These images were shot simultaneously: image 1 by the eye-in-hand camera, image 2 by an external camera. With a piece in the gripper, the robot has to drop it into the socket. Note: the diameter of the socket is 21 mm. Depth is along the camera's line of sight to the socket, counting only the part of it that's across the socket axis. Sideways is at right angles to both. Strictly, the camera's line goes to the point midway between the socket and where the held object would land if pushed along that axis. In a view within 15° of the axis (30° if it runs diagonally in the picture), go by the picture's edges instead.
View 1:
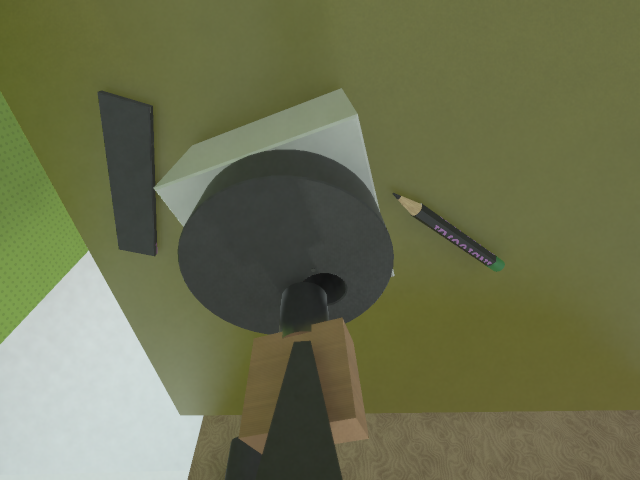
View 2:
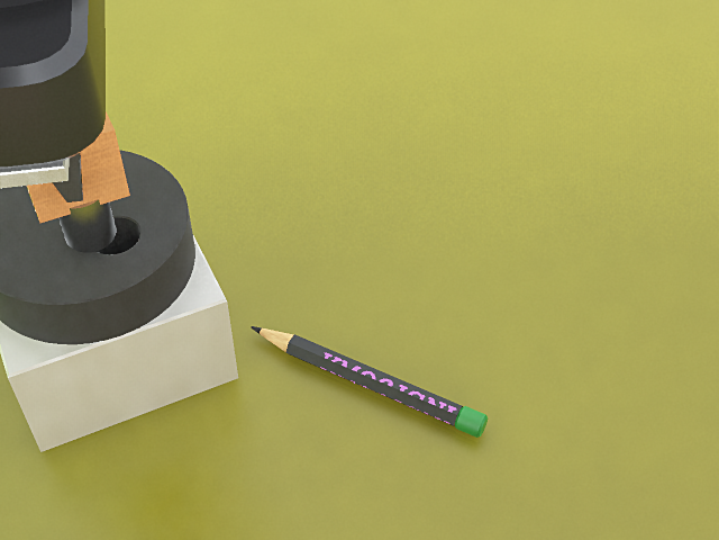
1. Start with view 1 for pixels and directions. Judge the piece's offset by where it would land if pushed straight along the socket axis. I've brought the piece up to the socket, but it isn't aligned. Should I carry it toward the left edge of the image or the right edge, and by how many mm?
The right edge, 8.8 mm
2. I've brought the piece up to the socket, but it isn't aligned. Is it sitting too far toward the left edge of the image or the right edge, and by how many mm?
The left edge, 8.8 mm
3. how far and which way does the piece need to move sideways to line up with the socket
8.8 mm right
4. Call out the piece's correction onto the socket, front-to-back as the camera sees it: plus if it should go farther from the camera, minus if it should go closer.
-1.2 mm
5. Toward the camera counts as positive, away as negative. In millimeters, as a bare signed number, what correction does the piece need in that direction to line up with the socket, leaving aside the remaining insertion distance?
1.2
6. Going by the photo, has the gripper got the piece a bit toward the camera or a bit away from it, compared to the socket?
A bit away from the camera, 1.2 mm.
